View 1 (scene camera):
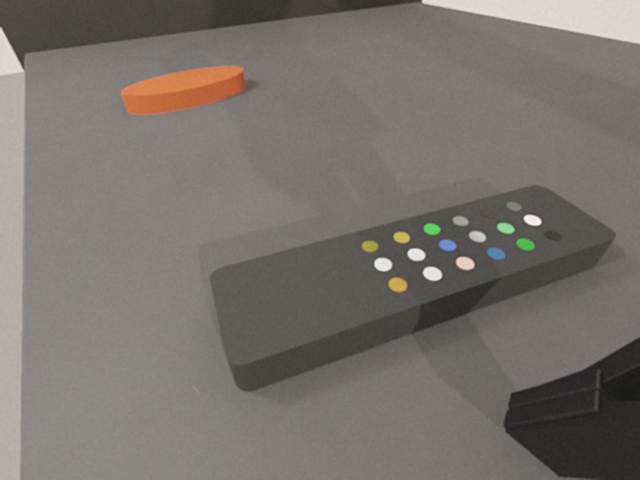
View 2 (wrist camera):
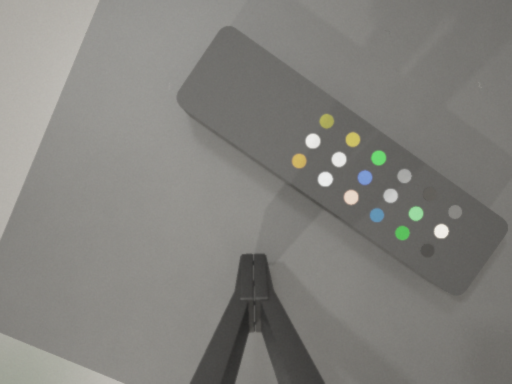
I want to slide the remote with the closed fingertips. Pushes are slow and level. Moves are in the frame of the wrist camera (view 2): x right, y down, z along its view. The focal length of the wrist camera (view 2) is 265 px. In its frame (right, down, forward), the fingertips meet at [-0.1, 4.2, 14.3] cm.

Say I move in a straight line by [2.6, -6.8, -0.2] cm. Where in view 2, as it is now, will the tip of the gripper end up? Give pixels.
[301, 143]

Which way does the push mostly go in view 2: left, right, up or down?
up

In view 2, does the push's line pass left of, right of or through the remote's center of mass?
Left of it

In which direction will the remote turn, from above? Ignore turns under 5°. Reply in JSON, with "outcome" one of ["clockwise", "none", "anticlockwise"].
{"outcome": "clockwise"}

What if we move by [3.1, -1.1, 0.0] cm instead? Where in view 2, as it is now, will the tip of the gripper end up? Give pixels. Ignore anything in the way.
[310, 248]

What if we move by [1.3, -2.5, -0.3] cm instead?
[278, 223]
